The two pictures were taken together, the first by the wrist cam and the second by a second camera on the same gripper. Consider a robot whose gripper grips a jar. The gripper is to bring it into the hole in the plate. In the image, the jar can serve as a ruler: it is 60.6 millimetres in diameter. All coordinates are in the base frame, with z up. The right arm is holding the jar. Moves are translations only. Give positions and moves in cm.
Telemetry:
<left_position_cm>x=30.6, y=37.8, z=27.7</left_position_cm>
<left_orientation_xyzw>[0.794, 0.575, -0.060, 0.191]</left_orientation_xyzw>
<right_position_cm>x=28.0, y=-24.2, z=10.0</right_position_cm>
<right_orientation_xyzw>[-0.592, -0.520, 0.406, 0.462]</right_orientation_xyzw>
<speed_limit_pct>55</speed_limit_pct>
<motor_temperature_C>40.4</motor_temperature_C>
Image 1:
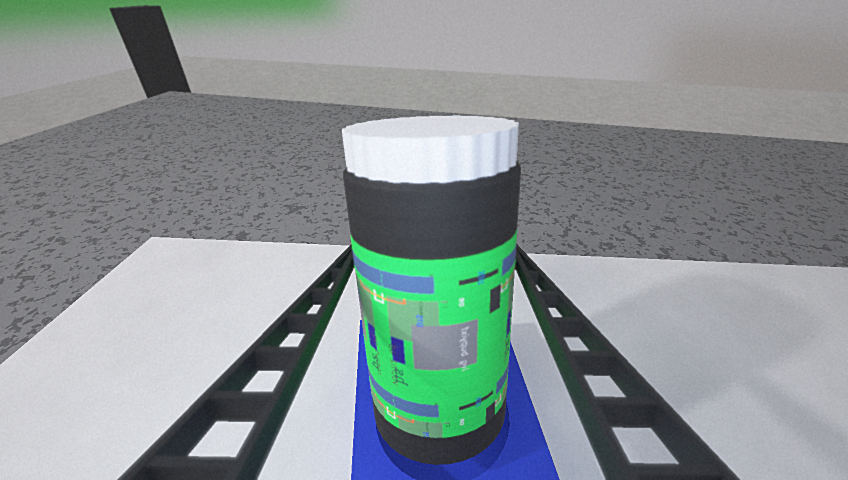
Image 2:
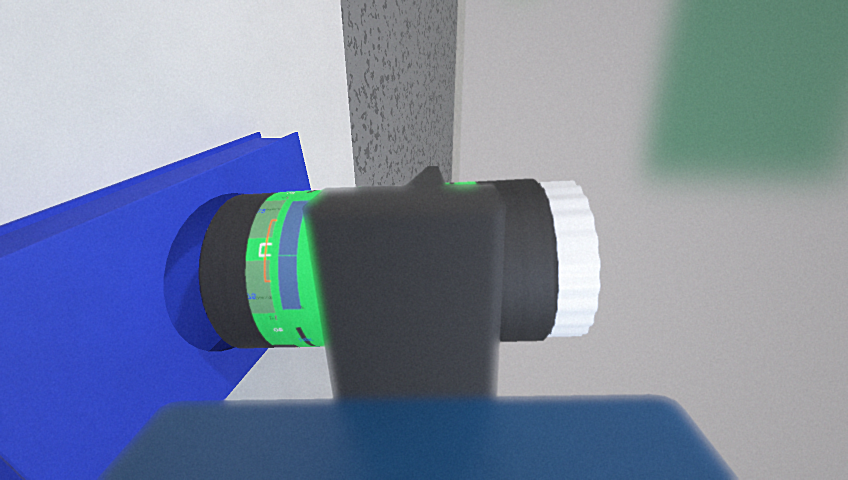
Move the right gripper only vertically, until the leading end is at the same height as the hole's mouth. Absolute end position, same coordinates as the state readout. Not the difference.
x=28.0, y=-24.2, z=9.4
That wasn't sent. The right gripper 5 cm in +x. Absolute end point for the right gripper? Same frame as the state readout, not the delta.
x=33.0, y=-24.2, z=10.0
